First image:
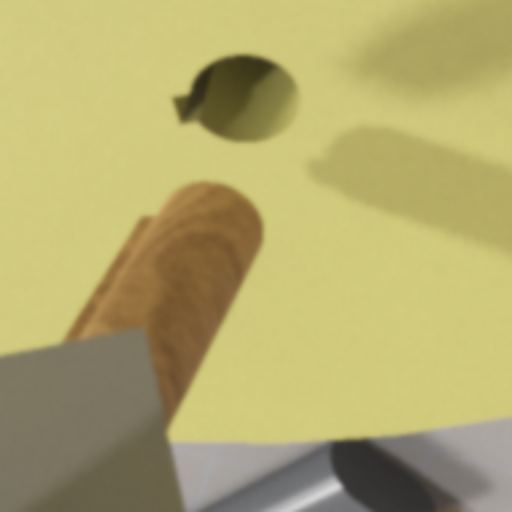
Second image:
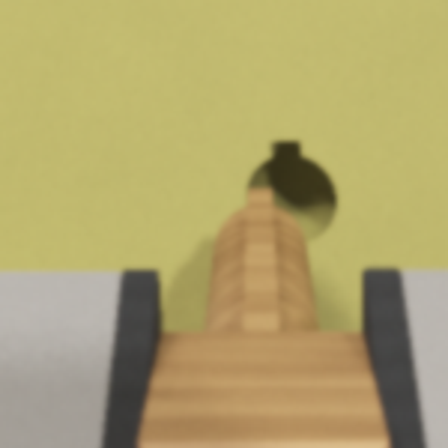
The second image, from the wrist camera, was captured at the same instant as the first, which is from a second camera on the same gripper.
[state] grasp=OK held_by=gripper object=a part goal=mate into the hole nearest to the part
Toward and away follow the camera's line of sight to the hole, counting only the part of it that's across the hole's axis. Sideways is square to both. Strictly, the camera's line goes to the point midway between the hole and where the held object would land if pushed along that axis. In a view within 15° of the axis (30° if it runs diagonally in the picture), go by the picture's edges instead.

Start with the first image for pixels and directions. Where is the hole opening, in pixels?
(243, 99)
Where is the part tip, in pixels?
(210, 228)
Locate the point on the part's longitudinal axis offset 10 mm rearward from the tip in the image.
(168, 302)
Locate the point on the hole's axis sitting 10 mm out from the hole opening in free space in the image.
(223, 180)
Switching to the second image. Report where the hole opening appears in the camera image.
(291, 199)
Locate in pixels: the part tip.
(260, 250)
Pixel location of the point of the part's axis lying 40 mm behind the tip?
(262, 411)
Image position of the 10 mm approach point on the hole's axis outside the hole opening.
(272, 231)
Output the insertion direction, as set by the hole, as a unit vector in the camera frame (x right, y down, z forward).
[0.23, -0.12, 0.97]
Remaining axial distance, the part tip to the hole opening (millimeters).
15 mm
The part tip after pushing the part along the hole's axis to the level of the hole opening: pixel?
(291, 198)
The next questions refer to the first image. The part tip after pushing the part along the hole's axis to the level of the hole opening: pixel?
(243, 99)
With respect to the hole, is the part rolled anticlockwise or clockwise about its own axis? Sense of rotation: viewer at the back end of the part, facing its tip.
Clockwise
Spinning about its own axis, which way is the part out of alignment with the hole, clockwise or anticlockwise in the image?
It's out clockwise.
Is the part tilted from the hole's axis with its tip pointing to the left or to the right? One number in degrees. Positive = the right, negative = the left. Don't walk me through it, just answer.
8
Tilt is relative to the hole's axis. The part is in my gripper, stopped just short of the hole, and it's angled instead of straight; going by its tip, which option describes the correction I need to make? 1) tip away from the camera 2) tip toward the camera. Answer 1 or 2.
2
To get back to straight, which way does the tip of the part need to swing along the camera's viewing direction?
Toward the camera
